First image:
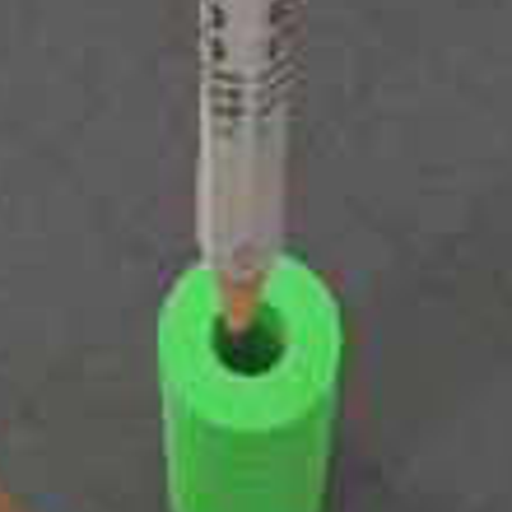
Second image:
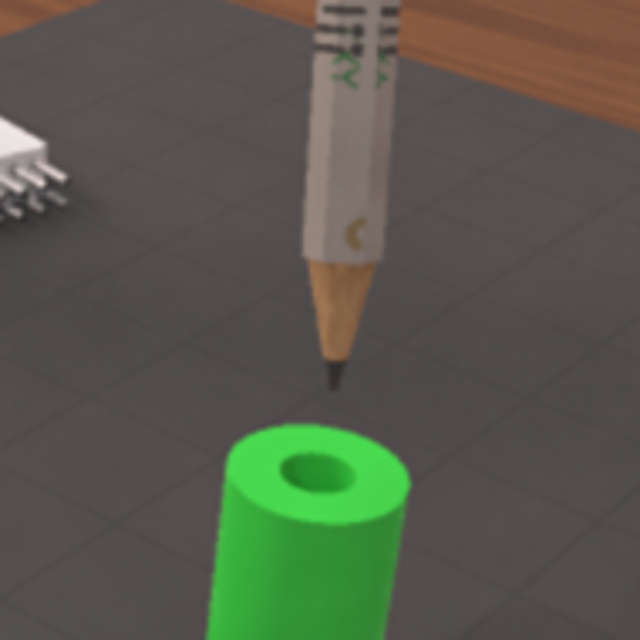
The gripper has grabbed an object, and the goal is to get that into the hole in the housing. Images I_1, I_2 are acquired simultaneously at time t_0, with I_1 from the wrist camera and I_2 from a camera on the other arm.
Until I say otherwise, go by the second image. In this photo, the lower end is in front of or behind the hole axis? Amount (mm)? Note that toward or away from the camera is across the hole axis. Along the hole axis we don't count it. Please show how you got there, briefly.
The second image: lower end at x=333, y=390, hole at x=317, y=472
The first image: lower end at x=237, y=345, hole at x=249, y=336
Let g be the gap along the axis, d the offset away from the second image's camera, and s the offset to the right in the second image
s ≈ 0.4 mm
In the second image it looks 8.7 mm out along the axis: 0.85 g + 0.52 d = 8.7
In the first image it looks -0.9 mm out along the axis: 0.36 g + 0.9 d - 0.22 s = -0.9
Solving: g = 14.3 mm, d = -6.6 mm
Final answer: In front, 6.6 mm

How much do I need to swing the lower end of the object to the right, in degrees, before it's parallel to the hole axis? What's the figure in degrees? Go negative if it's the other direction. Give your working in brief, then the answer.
Lower end at x=333, y=390
30 mm back along its center line: x=352, y=98
If it were straight, that would be at x=371, y=121
The difference has a component of 22.4 px to the left
At about 10.23 px/mm, that's 22.4 / 10.23 = 2.2 mm
Its top leans asin(2.2 / 30) = 4° that way, so its lower end points to the right
Final answer: -4

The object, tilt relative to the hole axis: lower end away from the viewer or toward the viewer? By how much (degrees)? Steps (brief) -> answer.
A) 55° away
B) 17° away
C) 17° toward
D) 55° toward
If it were straight, the object would be seen about 61° from end-on
It's seen about 78° from end-on
Its top leans 78 - 61 = 17° away from the viewer, so its lower end points toward the viewer
Final answer: C

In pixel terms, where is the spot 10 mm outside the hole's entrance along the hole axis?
x=328, y=394

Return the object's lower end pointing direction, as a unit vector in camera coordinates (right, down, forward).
[-0.04, 0.98, 0.22]

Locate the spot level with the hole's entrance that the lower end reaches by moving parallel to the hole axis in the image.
x=317, y=505

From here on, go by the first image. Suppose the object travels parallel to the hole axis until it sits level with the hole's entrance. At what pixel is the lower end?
x=237, y=396

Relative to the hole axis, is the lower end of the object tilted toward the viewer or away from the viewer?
Toward
